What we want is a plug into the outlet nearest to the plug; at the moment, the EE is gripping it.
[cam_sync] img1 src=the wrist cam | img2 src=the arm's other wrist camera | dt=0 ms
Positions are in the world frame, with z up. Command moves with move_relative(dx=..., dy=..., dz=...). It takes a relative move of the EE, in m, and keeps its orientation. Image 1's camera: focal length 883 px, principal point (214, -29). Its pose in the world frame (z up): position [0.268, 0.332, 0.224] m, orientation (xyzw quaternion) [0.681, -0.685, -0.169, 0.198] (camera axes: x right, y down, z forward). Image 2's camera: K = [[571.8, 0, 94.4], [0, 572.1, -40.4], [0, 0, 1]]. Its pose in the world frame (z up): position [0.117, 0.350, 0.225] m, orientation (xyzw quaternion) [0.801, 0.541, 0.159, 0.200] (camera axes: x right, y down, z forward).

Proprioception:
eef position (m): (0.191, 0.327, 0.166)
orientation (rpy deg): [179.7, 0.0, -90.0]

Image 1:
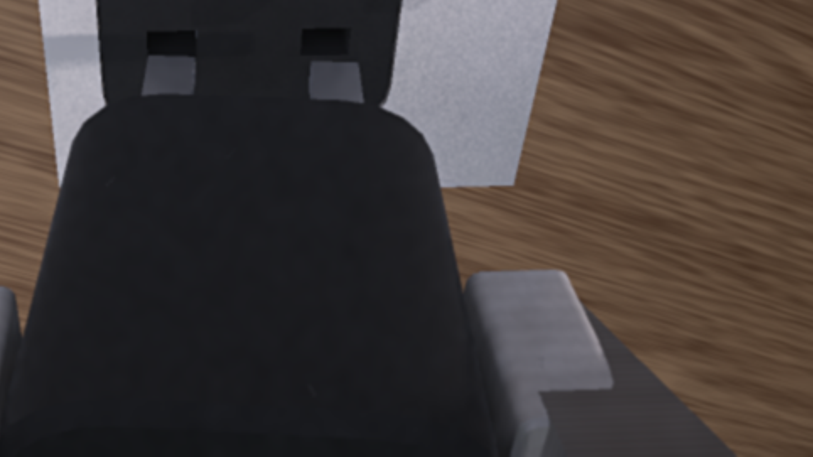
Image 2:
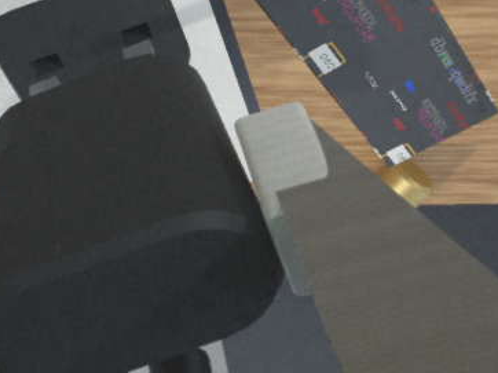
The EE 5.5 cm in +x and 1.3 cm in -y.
move_relative(dx=0.055, dy=-0.013, dz=0.000)
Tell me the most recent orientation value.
[179.7, 0.0, -90.0]
